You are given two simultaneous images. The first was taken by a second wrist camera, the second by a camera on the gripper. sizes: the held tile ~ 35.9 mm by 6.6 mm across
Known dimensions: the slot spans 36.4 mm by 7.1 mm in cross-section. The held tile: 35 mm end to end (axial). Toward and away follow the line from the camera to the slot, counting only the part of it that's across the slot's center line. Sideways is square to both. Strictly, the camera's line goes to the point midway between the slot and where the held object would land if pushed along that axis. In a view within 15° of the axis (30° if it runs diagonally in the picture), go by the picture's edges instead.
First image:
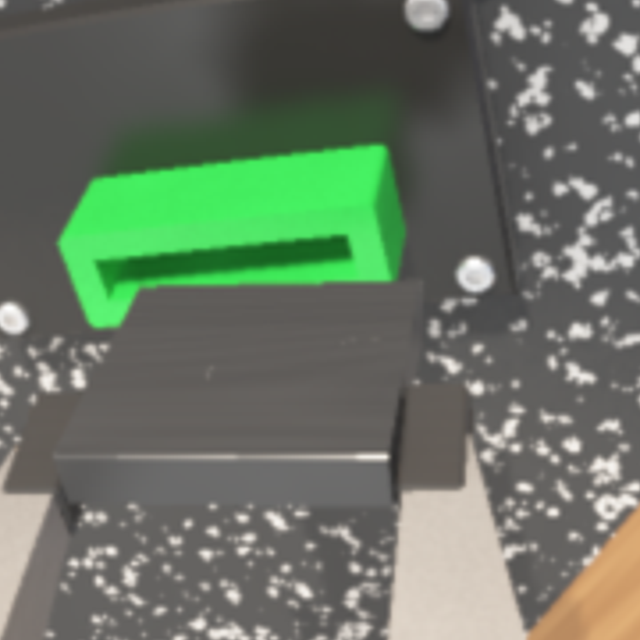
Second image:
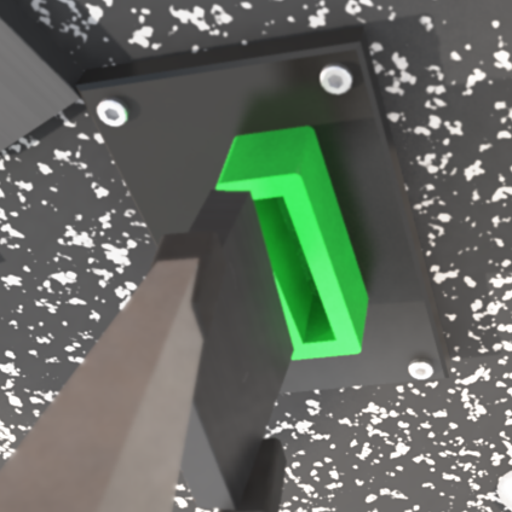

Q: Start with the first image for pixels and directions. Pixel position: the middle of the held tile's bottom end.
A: [280, 304]
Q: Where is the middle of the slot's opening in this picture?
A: [222, 268]
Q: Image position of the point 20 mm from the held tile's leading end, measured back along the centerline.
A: [248, 397]
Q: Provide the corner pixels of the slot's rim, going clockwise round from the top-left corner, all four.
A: [93, 260], [347, 233], [358, 277], [108, 301]
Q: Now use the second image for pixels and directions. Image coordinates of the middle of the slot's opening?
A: [293, 275]
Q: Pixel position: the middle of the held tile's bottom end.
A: [256, 274]
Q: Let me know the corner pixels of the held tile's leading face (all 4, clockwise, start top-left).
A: [211, 189], [251, 189], [294, 349], [260, 347]
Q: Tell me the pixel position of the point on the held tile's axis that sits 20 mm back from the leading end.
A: [219, 359]
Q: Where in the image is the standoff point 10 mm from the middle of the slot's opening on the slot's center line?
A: [284, 312]
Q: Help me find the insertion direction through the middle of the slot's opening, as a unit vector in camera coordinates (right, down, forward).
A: [0.05, -0.66, 0.75]
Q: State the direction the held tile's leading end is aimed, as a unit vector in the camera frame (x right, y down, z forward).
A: [0.14, -0.66, 0.74]
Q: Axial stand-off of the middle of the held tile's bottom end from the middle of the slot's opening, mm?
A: 11.6 mm
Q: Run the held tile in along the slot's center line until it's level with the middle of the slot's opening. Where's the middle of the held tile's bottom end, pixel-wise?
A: [268, 231]
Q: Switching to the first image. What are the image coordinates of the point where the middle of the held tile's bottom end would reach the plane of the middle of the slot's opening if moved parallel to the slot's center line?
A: [296, 251]
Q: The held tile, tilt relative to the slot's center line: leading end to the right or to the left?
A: right
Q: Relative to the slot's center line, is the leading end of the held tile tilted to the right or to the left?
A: right
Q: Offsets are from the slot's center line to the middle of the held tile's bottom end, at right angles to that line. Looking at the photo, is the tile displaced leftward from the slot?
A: No
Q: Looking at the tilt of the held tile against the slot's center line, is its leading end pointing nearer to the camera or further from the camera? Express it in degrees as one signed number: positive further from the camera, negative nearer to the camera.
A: +5
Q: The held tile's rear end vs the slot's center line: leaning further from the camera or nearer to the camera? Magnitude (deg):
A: nearer, 5 degrees
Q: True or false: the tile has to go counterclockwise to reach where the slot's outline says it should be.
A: True.
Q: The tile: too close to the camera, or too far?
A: Too close
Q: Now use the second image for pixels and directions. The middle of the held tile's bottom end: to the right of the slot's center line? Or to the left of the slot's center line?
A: left
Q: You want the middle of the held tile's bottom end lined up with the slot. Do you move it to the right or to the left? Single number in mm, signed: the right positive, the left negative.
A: +6.4
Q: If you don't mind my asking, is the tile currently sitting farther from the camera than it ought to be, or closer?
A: closer
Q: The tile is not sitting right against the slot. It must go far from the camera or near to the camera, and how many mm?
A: Far from the camera, by 8.8 mm.
